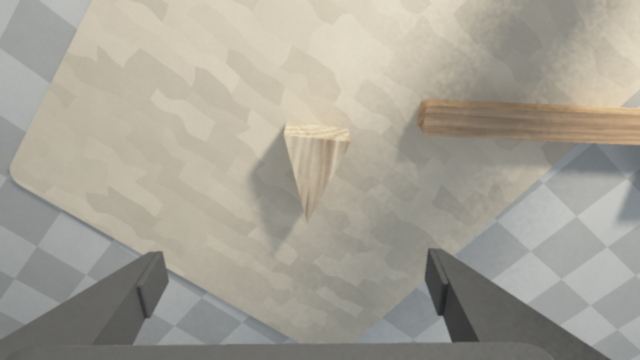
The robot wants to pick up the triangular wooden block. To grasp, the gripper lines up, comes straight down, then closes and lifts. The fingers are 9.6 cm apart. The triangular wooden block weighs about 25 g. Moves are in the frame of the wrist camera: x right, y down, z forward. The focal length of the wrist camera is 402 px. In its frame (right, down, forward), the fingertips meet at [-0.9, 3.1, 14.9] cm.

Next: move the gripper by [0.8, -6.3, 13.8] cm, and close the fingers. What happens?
It's held firmly, and lifts cleanly.

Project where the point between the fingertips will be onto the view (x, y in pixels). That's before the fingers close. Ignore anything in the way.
[319, 135]

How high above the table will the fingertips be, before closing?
0.9 cm

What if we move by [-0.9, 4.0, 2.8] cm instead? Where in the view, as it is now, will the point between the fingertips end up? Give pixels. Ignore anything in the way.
[279, 343]

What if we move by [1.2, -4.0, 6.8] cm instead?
[326, 163]

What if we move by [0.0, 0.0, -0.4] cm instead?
[295, 266]
